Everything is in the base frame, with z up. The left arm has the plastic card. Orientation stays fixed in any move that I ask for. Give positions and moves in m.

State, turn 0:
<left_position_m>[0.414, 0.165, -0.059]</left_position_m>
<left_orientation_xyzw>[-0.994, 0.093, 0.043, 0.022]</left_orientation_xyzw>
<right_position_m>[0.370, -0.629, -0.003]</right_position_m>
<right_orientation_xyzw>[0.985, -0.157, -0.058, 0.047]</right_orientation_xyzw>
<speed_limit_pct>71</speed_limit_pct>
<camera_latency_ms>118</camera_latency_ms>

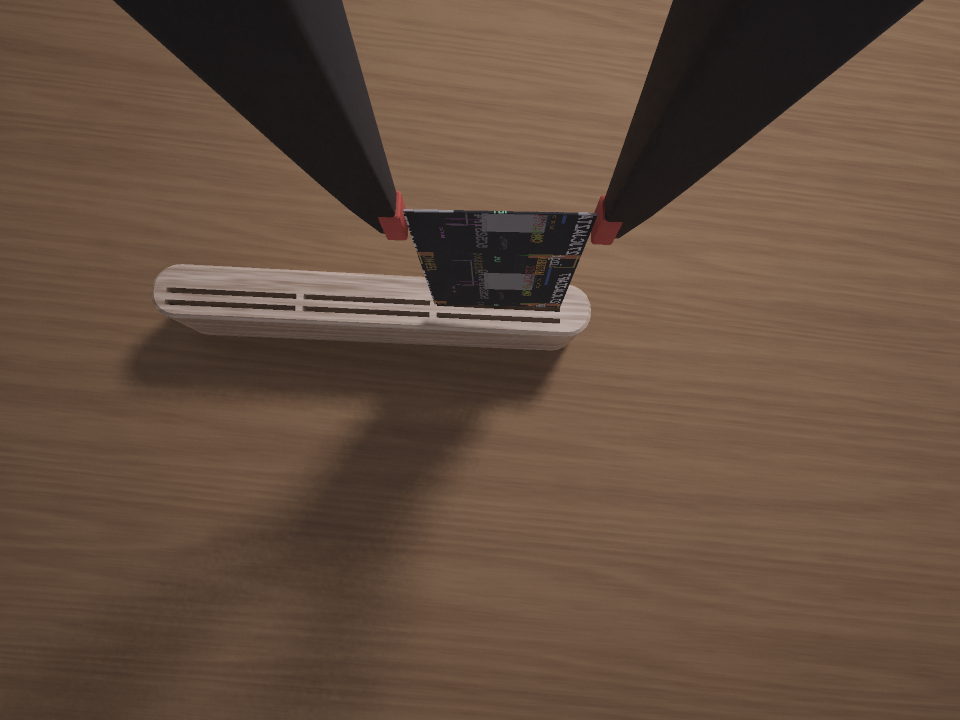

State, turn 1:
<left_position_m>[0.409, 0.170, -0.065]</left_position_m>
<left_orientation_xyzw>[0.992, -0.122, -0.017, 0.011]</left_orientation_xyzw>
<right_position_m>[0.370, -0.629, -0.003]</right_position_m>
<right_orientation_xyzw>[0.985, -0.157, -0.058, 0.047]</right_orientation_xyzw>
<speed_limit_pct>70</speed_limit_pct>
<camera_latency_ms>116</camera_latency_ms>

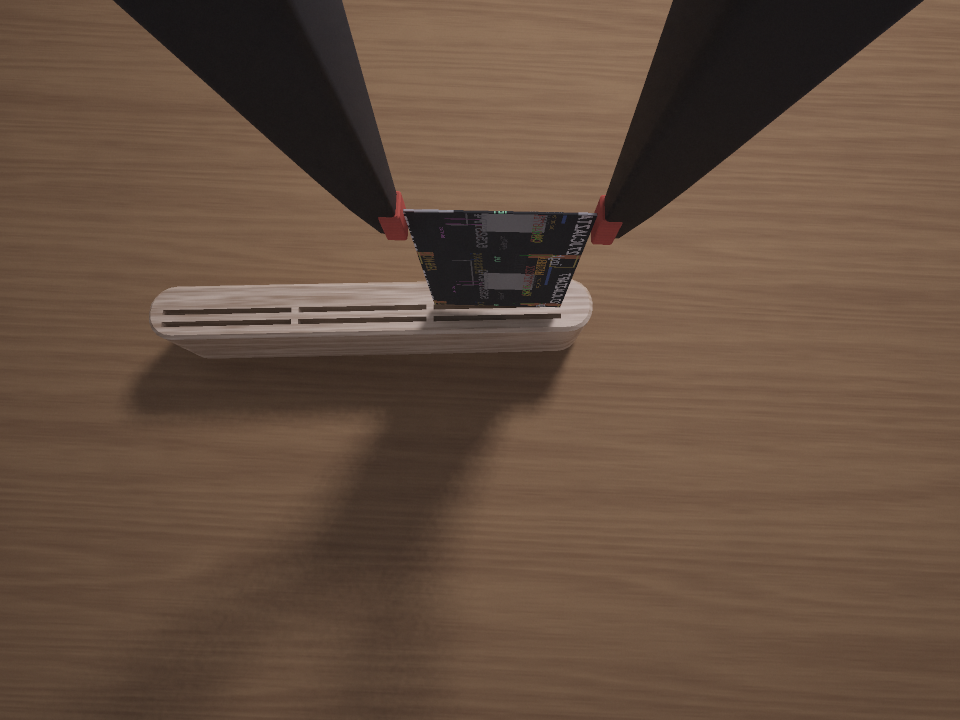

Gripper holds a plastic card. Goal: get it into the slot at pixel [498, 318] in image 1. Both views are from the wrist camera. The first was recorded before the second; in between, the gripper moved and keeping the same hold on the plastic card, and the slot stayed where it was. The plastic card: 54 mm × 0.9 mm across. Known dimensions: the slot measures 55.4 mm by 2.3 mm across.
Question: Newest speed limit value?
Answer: 70%
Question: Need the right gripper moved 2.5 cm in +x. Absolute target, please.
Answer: [0.395, -0.629, -0.003]
